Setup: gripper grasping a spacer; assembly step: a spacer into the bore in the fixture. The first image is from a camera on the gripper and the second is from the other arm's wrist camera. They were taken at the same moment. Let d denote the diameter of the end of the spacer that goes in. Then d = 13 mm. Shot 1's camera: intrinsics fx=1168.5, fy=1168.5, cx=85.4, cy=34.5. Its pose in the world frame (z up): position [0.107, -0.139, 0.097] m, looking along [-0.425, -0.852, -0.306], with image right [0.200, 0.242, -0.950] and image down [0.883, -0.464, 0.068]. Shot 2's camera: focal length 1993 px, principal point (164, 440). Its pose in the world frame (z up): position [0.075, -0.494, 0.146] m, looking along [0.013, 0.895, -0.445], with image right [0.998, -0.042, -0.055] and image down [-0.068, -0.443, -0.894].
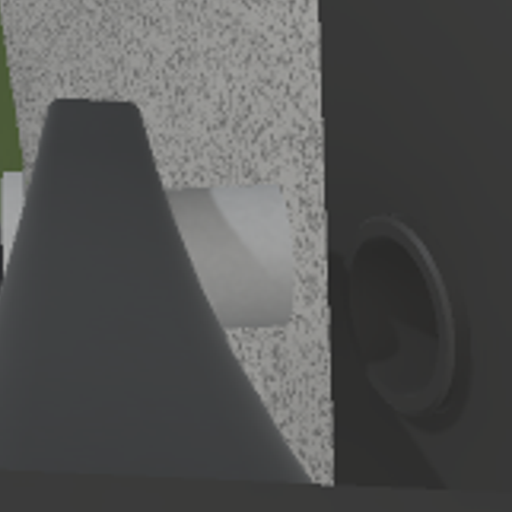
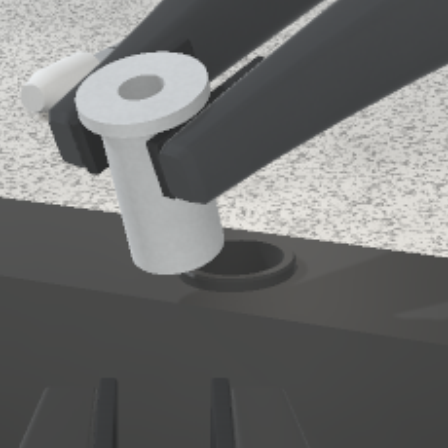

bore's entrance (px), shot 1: (390, 314)
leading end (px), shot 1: (279, 254)
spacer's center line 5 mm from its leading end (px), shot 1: (225, 256)
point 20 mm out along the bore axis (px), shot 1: (176, 349)
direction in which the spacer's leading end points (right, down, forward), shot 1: [1.00, -0.04, 0.04]
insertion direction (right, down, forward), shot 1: [0.95, -0.07, 0.31]
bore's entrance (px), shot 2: (236, 257)
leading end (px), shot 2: (177, 246)
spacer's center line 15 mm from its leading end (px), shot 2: (156, 154)
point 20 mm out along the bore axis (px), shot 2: (230, 121)
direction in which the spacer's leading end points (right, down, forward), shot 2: [0.19, 0.75, 0.63]
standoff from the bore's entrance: 0.51 cm
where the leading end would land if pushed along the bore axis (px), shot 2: (179, 280)
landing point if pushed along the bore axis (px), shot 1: (327, 247)
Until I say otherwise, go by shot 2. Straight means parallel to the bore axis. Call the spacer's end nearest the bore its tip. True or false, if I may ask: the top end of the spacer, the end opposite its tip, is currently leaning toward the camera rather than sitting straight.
True
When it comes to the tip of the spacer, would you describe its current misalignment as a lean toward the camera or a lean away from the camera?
Away
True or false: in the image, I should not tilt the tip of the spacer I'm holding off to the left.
False
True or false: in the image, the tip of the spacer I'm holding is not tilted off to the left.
True
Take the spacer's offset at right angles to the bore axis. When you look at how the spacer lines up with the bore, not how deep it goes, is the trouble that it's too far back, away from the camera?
No
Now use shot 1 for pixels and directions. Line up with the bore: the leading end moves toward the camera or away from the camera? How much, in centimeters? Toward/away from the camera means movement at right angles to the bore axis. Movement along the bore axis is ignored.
toward, 0.90 cm
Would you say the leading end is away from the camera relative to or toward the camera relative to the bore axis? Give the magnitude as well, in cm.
away, 0.90 cm
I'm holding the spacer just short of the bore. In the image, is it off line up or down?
up
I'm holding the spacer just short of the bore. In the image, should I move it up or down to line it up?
down
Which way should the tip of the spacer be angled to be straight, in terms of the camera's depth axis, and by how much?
Away from the camera, 15°
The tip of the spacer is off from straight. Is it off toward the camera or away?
toward
